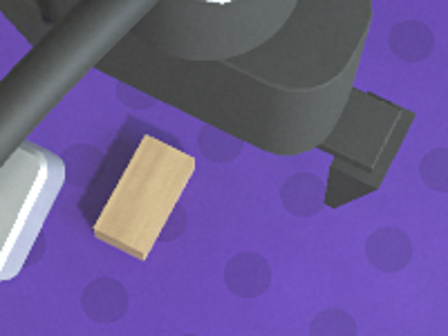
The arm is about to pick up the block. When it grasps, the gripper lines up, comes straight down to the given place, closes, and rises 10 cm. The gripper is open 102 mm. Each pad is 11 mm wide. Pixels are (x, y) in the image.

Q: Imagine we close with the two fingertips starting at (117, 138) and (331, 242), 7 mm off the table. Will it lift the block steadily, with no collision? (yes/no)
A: no
